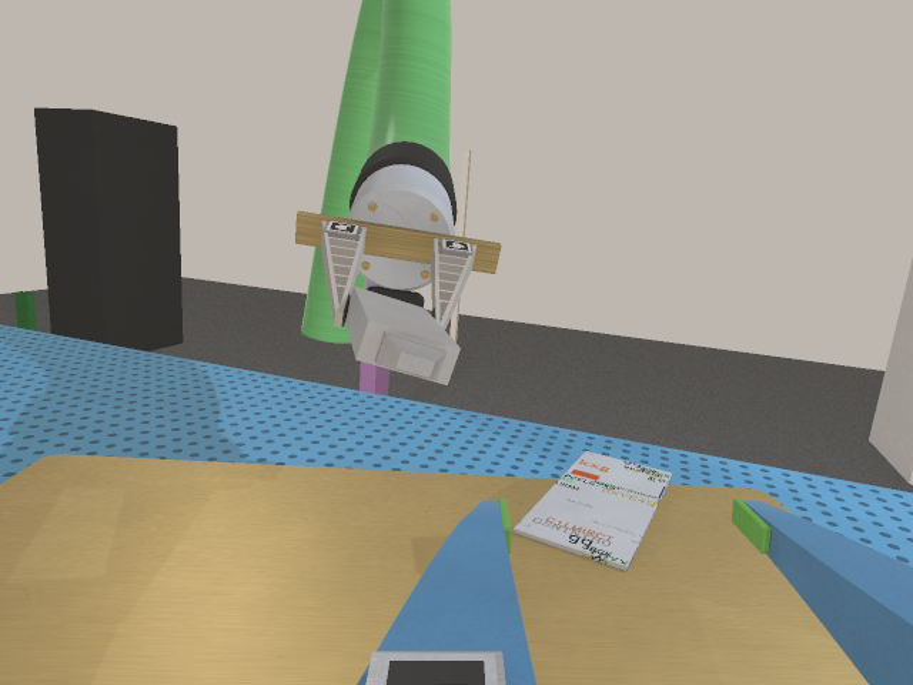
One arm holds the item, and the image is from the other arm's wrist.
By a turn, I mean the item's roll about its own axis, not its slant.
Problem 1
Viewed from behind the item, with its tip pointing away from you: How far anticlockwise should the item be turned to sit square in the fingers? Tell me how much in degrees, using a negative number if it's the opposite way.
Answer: -10
